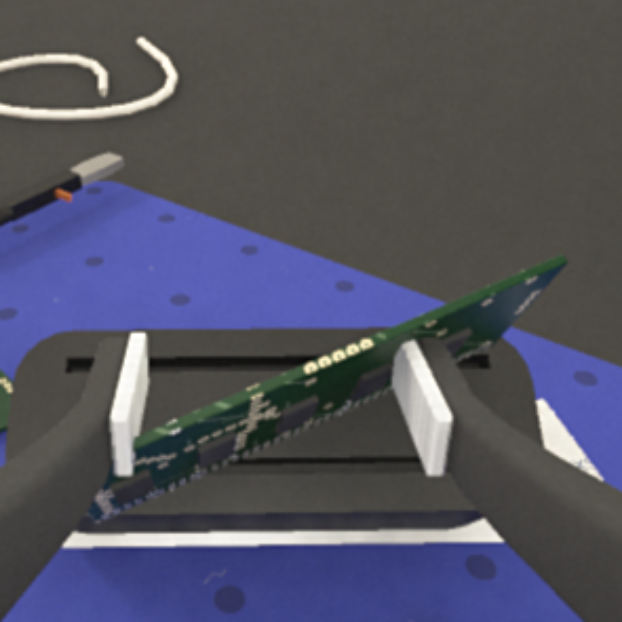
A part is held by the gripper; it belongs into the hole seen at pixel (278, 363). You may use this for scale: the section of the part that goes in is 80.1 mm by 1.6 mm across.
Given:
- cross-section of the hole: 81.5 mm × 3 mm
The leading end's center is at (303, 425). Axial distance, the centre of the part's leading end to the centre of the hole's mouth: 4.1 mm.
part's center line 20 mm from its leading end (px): (318, 389)
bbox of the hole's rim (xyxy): [68, 353, 488, 372]
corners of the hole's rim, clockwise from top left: (69, 357), (485, 353), (488, 368), (68, 372)
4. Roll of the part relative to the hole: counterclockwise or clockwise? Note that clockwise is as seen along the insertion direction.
counterclockwise
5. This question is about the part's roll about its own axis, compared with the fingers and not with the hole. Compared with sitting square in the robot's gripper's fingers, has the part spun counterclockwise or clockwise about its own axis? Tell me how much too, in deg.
25° counterclockwise
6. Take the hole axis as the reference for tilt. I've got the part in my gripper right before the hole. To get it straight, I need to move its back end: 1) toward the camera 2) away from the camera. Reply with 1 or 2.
1
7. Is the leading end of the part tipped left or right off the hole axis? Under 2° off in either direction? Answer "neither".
neither
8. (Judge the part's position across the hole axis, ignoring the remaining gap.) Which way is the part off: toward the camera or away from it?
Toward the camera, 11.5 mm.
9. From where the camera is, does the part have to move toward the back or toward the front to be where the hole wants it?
back
